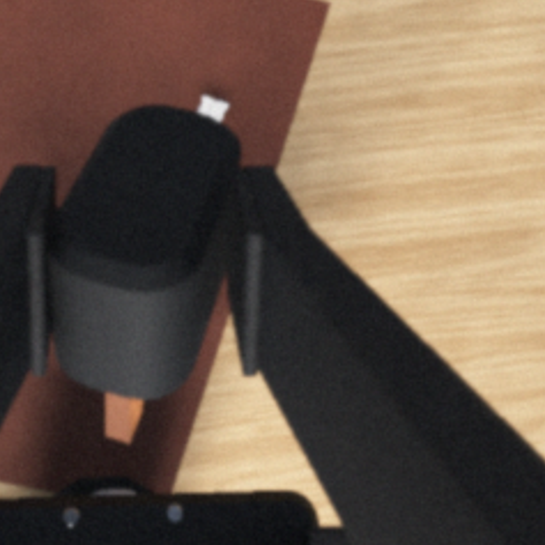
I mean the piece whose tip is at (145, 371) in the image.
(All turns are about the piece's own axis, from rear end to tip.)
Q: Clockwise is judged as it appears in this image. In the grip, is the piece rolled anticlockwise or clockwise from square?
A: clockwise
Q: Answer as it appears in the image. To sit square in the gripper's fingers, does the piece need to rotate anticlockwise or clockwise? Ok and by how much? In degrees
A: anticlockwise, 18.9°
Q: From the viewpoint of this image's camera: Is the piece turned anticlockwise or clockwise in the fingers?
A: clockwise
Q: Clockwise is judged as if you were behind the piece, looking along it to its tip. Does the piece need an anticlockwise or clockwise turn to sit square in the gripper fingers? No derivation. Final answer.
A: anticlockwise
